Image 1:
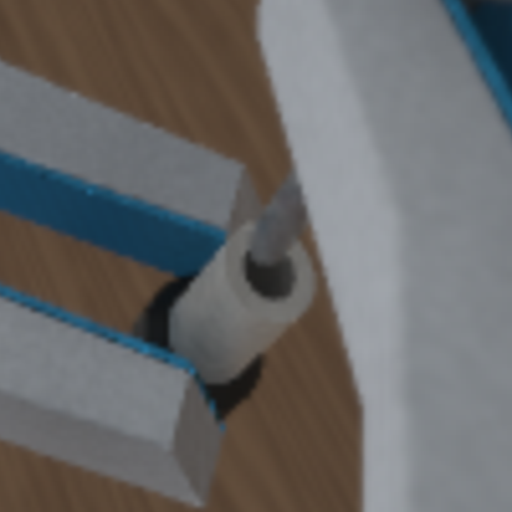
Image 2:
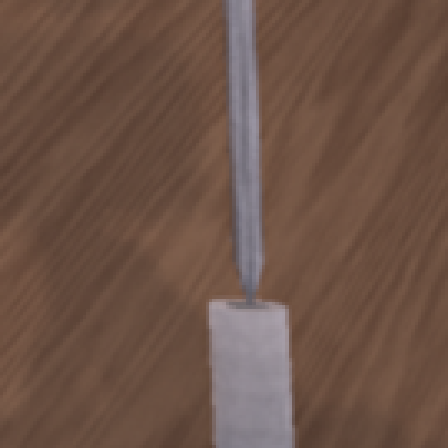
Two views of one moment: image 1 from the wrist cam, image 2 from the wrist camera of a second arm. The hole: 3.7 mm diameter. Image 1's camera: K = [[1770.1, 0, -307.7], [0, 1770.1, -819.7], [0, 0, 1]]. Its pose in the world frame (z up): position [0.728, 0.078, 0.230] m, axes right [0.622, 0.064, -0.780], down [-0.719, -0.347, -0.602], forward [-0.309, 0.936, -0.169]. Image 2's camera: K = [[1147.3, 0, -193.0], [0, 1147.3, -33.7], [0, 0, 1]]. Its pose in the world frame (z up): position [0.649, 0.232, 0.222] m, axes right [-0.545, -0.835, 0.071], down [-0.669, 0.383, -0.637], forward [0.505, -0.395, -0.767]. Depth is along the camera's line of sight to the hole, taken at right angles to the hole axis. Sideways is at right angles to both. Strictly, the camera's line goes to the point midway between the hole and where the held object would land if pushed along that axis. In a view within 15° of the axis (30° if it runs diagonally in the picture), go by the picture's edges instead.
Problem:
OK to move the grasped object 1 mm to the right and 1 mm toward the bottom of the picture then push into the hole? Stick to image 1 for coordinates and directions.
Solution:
Yes. It's already straight, so go ahead.
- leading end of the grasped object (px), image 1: [255, 259]
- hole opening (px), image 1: [269, 271]
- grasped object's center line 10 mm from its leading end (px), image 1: [285, 218]
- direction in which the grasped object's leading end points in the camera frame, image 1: [0.02, 0.71, 0.71]
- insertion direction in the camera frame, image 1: [-0.01, 0.70, 0.72]
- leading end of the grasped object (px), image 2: [249, 305]
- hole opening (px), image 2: [247, 305]
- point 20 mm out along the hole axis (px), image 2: [236, 73]
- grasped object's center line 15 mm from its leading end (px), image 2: [243, 129]
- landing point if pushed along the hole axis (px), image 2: [250, 307]
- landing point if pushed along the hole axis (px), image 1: [254, 259]
